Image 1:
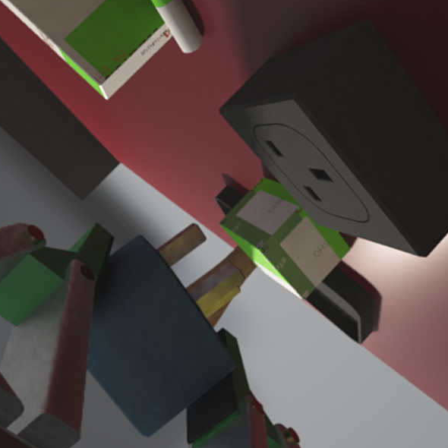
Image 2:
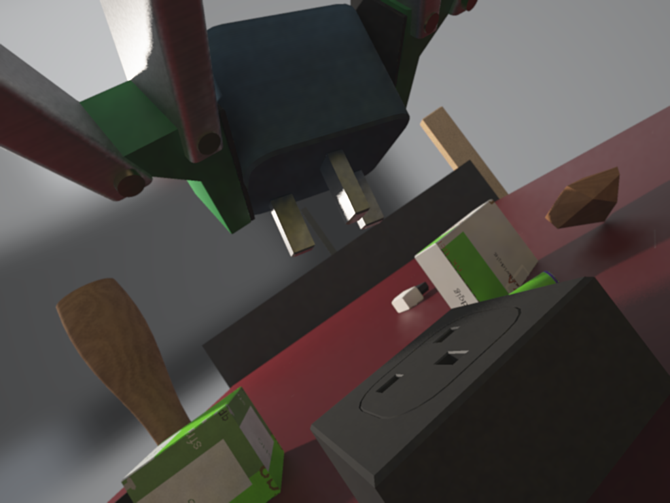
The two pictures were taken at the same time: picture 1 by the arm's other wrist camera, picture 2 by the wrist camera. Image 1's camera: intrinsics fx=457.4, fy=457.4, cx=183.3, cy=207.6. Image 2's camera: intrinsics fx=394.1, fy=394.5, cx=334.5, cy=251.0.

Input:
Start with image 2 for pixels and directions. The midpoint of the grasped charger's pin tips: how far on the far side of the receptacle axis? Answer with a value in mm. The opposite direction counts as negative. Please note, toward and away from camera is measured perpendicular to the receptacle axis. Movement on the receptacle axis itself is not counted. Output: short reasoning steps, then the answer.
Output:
Image 2: leading end at (349, 227), receptacle at (435, 358)
Image 1: leading end at (228, 263), receptacle at (307, 173)
Let g be the gap along the axis, d the offset away from image 2's camera, and s the offset to the right in image 2
s ≈ 1.3 mm
In image 2 it looks 37.2 mm out along the axis: 0.96 g + 0.27 d = 37.2
In image 1 it looks 1.5 mm across the axis (right is positive): -0.74 d - 0.67 s = 1.5
Solving: g = 39.7 mm, d = -3.2 mm
Answer: -3.2

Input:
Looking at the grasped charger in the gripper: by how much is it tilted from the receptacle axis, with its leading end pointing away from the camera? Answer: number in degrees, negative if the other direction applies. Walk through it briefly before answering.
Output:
If it were straight, the grasped charger would be seen about 96° from end-on
It's seen about 100° from end-on
Its tail end leans 100 - 96 = 4° further from the camera, so its leading end points nearer to the camera
Answer: -4

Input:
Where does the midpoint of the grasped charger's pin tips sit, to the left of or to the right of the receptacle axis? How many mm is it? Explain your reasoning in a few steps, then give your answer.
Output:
Leading end at (349, 227), receptacle at (435, 358)
Gap along the axis ≈ 39.4 mm
Pushed straight in, it lands at (441, 358)
Its miss has a component of 5.1 px to the right
Scale that way ≈ 4.01 px/mm
Offset = 5.1 / 4.01 = 1.3 mm
Answer: 1.3 mm right
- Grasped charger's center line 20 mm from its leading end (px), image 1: (177, 302)
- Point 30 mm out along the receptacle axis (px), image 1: (245, 239)
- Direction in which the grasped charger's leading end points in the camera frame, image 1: [0.80, -0.58, 0.15]
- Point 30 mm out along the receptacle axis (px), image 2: (366, 261)
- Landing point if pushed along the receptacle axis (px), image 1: (313, 174)

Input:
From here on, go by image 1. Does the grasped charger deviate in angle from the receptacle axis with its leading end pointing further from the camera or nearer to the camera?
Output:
Further
